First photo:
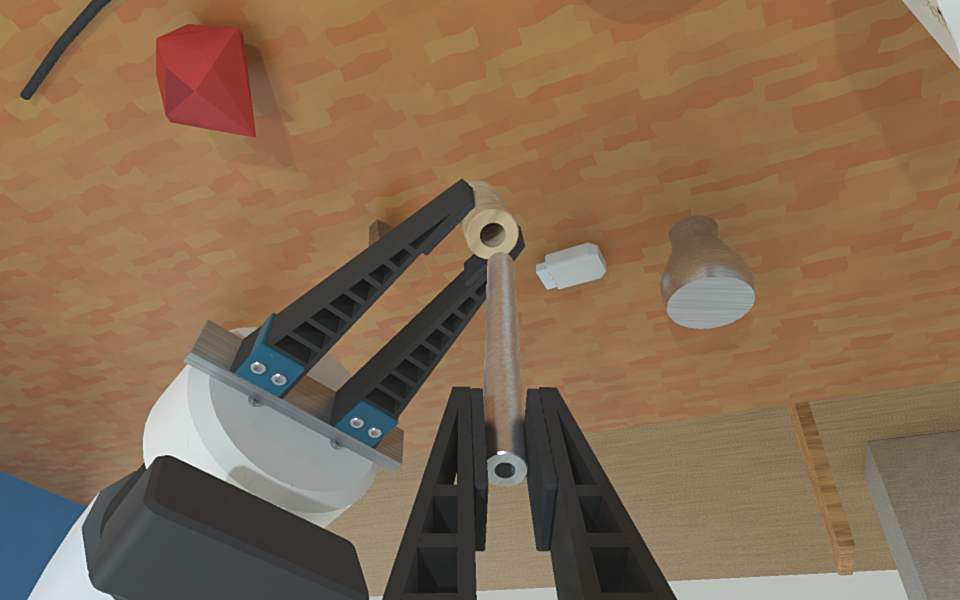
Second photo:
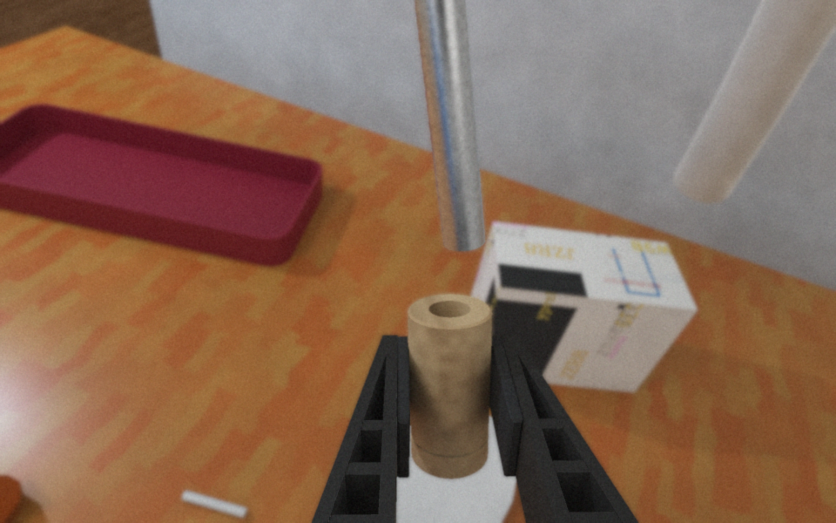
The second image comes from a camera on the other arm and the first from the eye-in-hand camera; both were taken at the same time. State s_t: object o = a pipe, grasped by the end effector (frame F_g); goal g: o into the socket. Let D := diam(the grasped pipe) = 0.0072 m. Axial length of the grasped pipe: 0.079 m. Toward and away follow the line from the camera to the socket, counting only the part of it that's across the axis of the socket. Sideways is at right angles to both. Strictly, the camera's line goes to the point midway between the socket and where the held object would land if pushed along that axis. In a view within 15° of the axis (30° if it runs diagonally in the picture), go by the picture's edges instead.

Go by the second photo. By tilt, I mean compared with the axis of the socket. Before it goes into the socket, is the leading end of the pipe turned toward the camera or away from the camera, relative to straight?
away

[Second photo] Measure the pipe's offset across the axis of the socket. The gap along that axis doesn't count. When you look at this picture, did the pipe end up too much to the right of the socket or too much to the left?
right

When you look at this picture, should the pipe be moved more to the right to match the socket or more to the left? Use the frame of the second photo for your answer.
left

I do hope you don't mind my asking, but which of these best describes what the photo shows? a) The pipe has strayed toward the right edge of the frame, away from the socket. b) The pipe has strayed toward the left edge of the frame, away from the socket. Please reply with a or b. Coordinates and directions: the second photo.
a

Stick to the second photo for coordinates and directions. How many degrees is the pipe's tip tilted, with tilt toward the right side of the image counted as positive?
6°

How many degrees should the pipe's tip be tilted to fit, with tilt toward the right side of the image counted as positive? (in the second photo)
-6°

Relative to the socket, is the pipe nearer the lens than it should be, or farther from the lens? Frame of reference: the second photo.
Nearer

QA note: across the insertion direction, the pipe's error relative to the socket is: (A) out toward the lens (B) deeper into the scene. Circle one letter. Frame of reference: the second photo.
A

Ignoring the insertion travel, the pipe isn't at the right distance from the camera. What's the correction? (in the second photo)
Move it farther from the camera.
